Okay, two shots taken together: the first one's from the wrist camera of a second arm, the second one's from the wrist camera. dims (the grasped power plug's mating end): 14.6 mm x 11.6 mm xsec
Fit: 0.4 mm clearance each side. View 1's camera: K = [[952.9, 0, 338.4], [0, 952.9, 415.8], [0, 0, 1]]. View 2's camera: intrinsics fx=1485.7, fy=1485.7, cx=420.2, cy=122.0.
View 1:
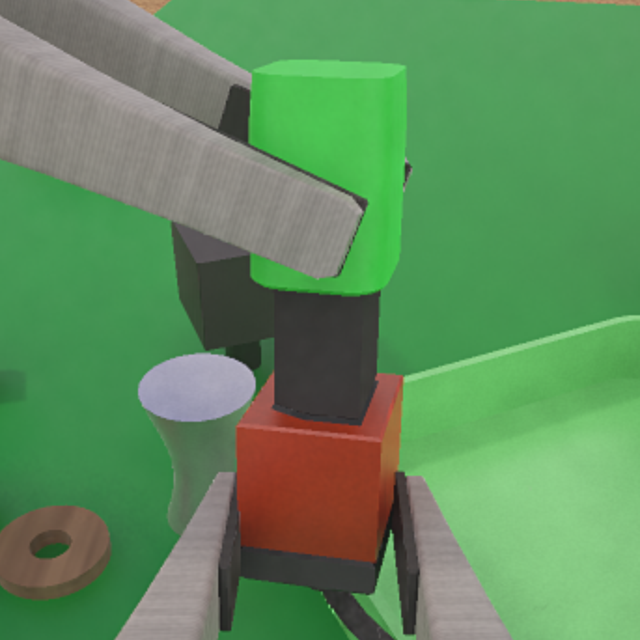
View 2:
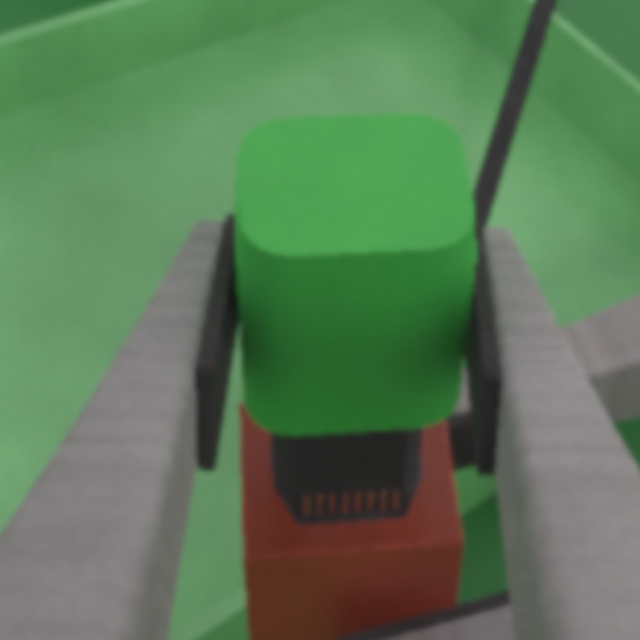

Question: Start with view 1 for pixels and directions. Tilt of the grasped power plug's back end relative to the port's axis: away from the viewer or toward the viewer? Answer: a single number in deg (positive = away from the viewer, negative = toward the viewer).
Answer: 0

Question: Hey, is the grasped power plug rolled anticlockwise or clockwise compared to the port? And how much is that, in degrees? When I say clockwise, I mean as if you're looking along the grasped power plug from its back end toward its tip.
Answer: 0 degrees

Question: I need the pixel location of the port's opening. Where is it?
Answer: (325, 397)

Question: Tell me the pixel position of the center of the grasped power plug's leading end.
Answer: (325, 393)

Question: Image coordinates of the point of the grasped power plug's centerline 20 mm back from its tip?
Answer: (328, 248)

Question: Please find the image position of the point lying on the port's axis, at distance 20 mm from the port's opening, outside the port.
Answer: (328, 252)

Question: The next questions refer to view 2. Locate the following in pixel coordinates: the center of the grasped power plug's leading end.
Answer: (346, 464)

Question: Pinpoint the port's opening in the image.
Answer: (347, 468)

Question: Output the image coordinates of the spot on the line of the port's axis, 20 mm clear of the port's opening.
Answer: (349, 346)

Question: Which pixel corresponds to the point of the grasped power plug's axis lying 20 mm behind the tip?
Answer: (350, 342)

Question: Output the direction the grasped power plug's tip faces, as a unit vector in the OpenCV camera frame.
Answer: [-0.05, 0.73, 0.68]

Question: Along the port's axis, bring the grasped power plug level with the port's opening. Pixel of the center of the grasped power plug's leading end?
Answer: (346, 468)

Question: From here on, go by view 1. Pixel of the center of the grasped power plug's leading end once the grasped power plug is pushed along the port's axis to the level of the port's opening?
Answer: (325, 397)
